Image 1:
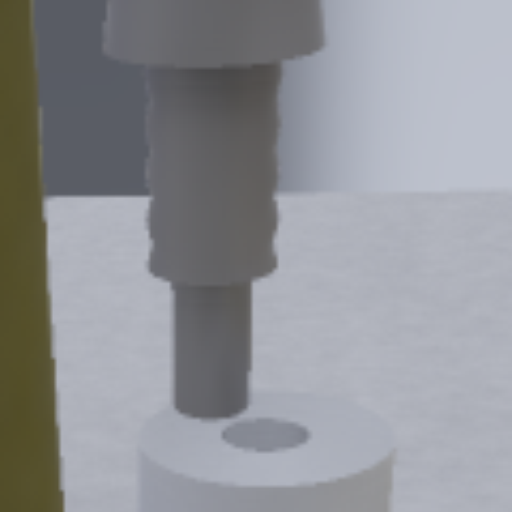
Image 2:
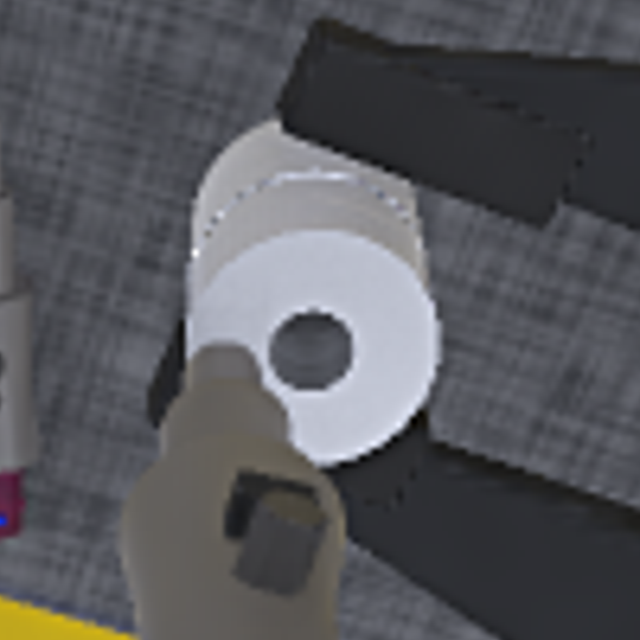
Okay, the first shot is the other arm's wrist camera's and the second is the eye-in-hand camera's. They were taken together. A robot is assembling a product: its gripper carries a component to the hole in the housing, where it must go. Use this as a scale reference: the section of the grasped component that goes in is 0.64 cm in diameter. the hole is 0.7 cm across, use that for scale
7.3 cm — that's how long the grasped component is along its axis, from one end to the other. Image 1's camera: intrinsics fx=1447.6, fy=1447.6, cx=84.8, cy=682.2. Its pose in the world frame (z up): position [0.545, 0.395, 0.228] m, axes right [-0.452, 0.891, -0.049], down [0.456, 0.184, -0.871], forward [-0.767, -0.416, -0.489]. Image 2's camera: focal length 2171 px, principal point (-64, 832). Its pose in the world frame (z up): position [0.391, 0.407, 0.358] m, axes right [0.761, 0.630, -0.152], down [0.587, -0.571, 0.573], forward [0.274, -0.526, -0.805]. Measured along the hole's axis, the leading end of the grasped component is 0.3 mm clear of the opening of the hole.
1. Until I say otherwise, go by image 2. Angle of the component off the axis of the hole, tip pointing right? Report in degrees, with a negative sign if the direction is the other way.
-2
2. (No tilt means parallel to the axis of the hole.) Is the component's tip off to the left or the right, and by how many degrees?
The left, 2°
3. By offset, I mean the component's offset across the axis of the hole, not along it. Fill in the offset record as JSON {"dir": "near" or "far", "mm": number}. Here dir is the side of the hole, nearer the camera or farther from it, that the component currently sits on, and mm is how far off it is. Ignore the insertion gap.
{"dir": "far", "mm": 2}
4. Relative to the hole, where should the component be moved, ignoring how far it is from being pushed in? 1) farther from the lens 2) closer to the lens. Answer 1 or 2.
2
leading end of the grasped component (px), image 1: (211, 405)
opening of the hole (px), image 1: (265, 434)
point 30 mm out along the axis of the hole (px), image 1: (276, 25)
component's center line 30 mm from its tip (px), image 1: (214, 14)
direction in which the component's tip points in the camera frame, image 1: [0.04, 0.83, 0.55]
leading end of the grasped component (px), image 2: (222, 376)
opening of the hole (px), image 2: (311, 351)
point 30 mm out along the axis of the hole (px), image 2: (321, 520)
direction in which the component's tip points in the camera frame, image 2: [0.08, -0.58, 0.81]
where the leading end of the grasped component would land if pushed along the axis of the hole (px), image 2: (222, 374)
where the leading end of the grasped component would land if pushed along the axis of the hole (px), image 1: (211, 407)
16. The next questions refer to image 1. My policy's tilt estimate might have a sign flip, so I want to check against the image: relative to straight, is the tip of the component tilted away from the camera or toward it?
The tip is tilted away from the camera.
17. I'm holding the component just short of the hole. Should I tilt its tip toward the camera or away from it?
Toward the camera.
